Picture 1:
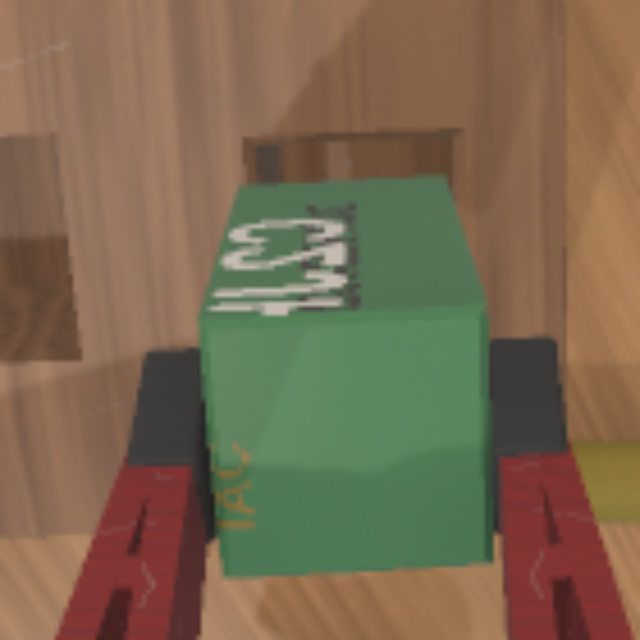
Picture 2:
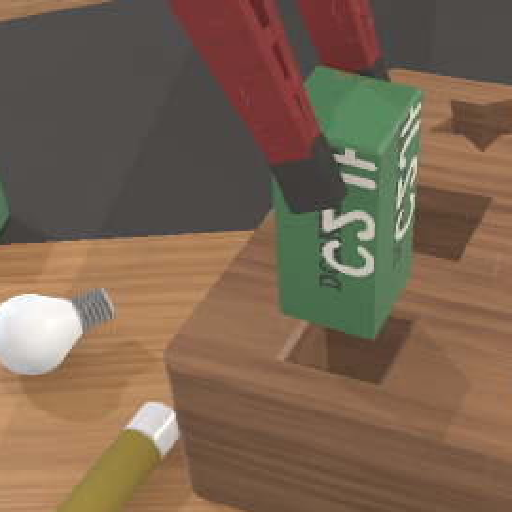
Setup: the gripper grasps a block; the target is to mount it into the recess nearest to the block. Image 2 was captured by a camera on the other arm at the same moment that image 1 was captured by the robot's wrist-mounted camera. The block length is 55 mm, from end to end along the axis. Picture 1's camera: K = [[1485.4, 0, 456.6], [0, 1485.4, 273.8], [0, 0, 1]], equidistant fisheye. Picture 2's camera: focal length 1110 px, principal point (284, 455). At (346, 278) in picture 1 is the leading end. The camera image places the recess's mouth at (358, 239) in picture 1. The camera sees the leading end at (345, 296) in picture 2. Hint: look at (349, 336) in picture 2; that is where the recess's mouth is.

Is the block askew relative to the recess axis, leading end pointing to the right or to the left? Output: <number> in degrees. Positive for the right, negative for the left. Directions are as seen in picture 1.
-3

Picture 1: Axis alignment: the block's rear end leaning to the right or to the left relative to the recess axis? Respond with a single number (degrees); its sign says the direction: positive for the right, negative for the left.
3

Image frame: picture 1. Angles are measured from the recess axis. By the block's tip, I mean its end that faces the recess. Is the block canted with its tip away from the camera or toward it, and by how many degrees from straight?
Tip away from the camera, 4°

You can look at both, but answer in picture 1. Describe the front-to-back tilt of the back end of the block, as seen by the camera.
Leaning toward the camera

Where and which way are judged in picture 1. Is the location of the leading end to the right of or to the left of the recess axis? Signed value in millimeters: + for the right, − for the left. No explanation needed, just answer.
-0.8

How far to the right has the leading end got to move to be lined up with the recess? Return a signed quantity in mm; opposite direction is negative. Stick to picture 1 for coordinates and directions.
0.8

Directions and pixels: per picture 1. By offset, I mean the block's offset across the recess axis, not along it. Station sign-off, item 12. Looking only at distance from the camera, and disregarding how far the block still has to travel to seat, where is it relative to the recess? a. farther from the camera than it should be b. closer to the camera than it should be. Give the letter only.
a
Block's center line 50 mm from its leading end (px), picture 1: (349, 428)
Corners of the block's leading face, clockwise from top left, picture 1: (246, 191), (437, 181), (444, 362), (259, 372)
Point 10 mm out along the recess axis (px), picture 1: (355, 264)
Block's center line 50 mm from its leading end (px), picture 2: (347, 127)
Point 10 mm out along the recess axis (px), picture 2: (348, 306)
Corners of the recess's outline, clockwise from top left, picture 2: (323, 296), (413, 317), (377, 380), (283, 356)
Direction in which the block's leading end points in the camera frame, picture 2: [0.04, 0.62, 0.78]
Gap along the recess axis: 12.2 mm
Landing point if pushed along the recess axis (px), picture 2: (347, 333)
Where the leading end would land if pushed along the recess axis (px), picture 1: (351, 246)
